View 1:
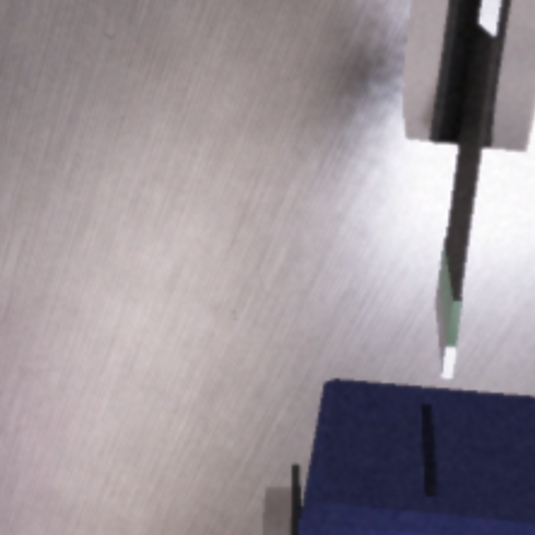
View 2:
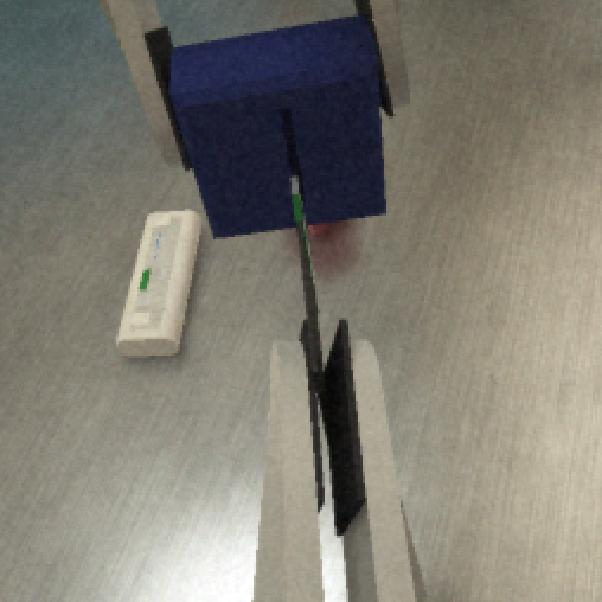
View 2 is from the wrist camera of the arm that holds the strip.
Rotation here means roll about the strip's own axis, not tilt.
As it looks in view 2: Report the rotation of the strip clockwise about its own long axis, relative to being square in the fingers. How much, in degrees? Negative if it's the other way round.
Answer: -11
